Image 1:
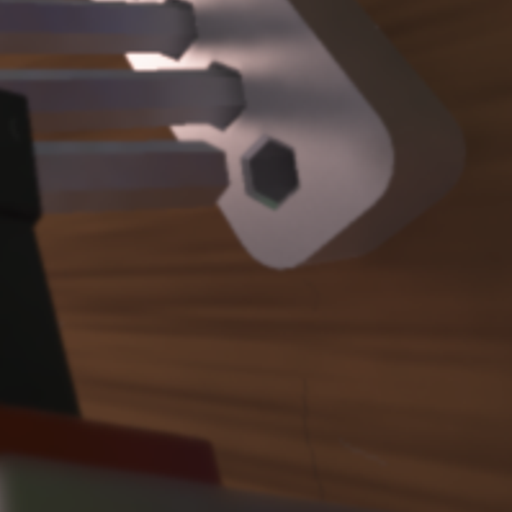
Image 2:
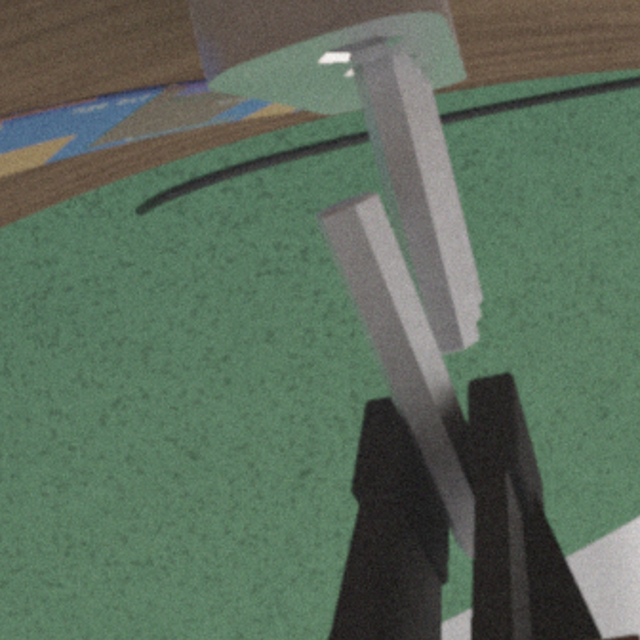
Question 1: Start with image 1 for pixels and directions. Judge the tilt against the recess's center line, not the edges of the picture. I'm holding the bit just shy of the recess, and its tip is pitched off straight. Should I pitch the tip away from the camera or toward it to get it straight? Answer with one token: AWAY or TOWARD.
AWAY
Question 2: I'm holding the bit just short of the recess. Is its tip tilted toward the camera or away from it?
Toward the camera.
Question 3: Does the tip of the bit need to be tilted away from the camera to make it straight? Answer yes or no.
yes
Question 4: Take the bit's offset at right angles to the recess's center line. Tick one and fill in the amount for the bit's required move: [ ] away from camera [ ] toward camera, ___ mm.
Away from camera, 7 mm
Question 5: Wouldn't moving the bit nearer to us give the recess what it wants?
No
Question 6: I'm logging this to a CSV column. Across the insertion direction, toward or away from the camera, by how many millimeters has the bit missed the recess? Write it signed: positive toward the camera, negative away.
7
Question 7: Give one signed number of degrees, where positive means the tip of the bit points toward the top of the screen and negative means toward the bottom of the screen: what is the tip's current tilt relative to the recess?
-3
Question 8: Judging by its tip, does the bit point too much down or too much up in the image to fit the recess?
down
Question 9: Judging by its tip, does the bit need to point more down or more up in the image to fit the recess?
up
